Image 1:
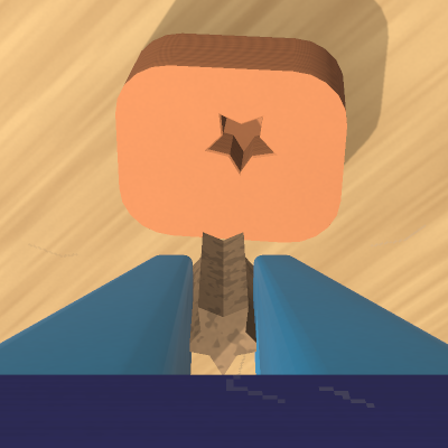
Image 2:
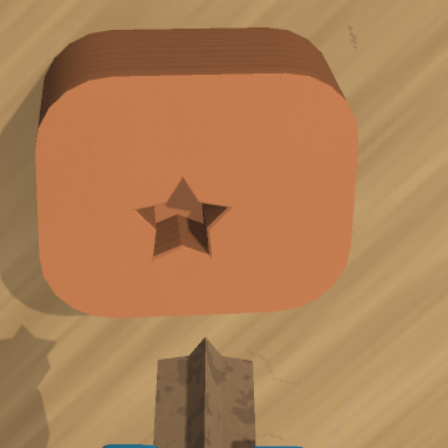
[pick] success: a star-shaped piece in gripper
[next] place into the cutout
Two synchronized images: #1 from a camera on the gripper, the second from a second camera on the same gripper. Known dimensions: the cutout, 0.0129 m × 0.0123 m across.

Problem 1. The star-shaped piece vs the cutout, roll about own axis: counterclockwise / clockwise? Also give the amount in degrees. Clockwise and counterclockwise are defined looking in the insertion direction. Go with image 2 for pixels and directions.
counterclockwise, 1°
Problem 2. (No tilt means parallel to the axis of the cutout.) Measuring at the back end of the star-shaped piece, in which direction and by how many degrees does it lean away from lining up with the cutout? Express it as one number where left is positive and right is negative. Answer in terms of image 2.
+7°
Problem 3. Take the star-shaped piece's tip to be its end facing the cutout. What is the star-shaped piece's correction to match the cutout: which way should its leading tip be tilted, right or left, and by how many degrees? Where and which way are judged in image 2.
Left, 7 degrees
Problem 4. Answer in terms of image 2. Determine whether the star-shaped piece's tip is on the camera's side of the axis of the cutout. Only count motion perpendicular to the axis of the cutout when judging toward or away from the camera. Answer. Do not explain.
yes
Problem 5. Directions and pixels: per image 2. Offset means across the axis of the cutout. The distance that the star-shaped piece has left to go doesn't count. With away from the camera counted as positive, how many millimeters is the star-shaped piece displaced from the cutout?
-2.3 mm
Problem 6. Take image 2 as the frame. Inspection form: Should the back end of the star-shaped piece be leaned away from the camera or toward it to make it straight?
The back end should be leaned 11° toward the camera.
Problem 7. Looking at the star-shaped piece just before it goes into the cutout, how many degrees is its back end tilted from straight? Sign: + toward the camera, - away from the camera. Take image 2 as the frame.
-11°
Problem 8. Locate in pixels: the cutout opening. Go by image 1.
x=241, y=142
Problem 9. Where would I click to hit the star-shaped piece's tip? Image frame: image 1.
x=223, y=258
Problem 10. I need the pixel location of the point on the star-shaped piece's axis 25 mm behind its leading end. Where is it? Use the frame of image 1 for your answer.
x=223, y=338
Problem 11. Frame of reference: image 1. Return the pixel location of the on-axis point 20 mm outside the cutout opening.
x=231, y=196
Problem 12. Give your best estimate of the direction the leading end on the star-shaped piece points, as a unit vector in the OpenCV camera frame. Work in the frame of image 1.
[0.00, -0.24, 0.97]
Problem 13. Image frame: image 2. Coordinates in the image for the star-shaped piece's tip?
x=205, y=370
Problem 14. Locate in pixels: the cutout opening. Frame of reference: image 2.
x=181, y=223
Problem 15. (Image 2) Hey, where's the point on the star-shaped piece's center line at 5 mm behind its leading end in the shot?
x=204, y=409
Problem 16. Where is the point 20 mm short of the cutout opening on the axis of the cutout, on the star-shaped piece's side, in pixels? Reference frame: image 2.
x=193, y=308
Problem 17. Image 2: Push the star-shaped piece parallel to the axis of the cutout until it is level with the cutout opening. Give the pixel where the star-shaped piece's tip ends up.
x=182, y=208
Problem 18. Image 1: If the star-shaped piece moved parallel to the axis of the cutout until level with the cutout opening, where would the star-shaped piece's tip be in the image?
x=240, y=152
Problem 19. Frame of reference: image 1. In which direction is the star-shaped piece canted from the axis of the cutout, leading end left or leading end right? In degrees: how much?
left, 4°
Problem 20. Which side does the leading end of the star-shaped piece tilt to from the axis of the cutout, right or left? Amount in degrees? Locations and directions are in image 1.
left, 4°
